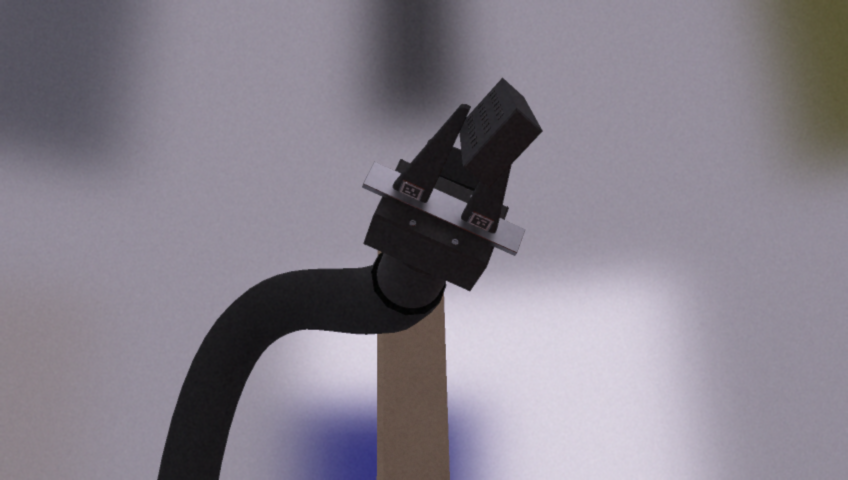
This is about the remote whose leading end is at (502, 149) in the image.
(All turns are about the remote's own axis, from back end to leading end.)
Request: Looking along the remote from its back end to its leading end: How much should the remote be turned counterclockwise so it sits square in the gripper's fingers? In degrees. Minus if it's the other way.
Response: -18

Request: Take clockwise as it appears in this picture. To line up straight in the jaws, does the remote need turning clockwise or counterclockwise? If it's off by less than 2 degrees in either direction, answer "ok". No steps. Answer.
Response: Counterclockwise
